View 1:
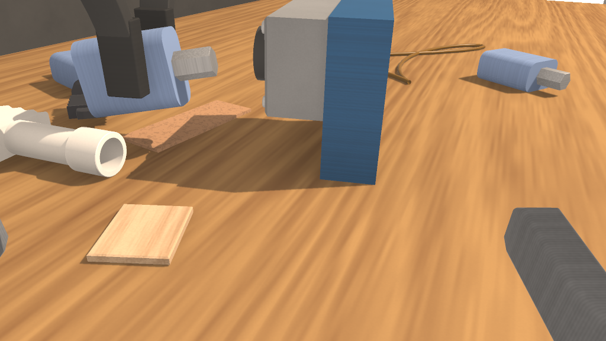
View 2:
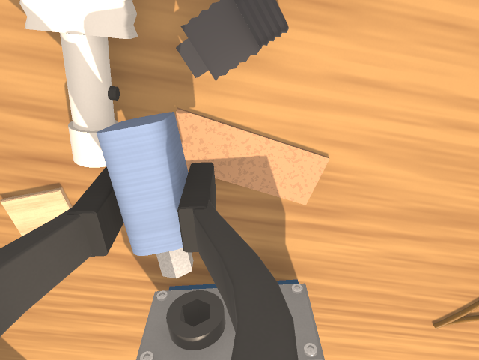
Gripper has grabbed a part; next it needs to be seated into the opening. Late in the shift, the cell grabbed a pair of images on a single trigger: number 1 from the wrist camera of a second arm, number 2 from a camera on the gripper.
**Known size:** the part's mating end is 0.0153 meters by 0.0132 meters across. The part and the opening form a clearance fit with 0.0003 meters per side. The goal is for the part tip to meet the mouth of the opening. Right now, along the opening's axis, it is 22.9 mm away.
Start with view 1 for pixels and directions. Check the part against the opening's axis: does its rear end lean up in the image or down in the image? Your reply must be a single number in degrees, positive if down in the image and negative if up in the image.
12
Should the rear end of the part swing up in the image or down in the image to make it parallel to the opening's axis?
up
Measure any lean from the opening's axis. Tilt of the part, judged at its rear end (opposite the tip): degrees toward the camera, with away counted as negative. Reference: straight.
4°
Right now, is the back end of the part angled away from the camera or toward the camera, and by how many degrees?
Toward the camera, 4 degrees
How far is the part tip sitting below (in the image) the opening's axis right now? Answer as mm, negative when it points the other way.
5
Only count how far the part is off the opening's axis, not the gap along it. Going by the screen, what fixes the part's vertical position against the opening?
Bring it higher
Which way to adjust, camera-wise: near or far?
Far.
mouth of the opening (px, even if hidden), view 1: [259, 53]
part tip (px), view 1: [213, 61]
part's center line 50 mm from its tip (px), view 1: [121, 74]
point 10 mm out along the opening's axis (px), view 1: [240, 52]
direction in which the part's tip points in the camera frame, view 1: [0.99, -0.11, -0.12]
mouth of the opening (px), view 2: [195, 312]
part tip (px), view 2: [178, 269]
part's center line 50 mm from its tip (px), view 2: [150, 162]
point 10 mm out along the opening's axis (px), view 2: [192, 296]
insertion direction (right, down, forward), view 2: [0.06, 0.88, 0.47]
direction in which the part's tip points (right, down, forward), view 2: [0.17, 0.94, 0.30]
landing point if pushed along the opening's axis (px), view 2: [185, 305]
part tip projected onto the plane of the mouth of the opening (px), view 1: [257, 64]
